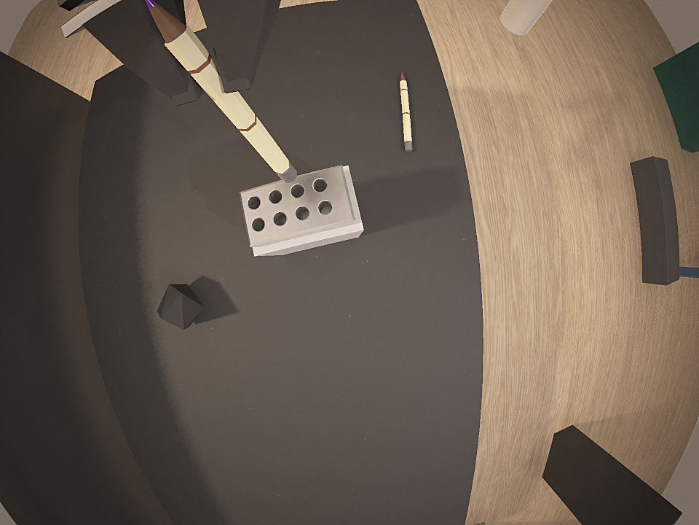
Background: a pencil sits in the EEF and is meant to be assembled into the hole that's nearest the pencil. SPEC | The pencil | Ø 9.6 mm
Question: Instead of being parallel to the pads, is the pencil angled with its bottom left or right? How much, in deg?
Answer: Right, 10°
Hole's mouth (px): [297, 190]

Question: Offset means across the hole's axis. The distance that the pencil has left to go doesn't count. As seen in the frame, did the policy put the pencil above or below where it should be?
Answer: Below

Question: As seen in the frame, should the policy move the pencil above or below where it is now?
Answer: Above
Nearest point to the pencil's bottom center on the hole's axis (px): [284, 174]
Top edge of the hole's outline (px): [297, 184]
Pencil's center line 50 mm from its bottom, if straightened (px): [266, 145]

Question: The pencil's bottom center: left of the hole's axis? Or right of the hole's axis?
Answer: Right
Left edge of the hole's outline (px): [290, 191]
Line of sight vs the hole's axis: 16°

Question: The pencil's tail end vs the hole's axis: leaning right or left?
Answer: Left

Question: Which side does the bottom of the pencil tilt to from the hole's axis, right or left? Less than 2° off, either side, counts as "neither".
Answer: Right
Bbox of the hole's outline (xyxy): [290, 184, 304, 197]

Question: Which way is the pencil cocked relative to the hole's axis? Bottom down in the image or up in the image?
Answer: Down
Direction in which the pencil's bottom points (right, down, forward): [0.20, 0.20, 0.96]

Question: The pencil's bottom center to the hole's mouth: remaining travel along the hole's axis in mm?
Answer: Can't tell exactly from this far: about 42 to 64 mm. A closer look would settle it.
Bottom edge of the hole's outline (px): [297, 197]
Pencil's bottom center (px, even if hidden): [290, 176]
